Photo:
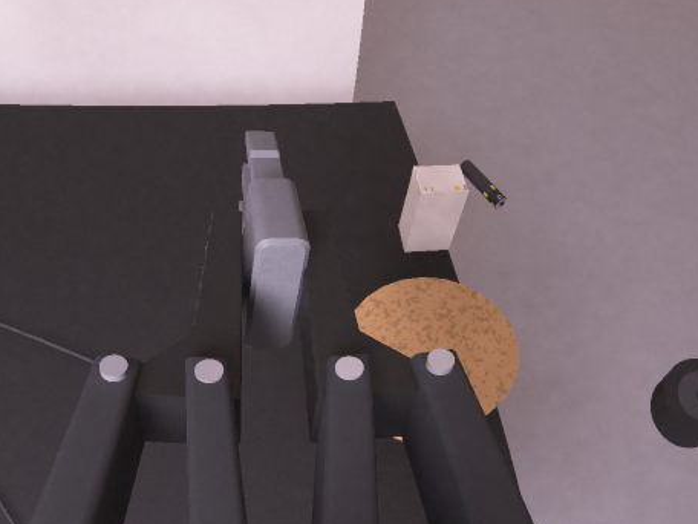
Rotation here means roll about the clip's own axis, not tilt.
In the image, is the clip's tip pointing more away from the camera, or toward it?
Away

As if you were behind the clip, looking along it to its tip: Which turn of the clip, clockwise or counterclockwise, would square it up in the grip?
Counterclockwise

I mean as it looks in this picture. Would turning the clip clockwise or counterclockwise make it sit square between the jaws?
Counterclockwise
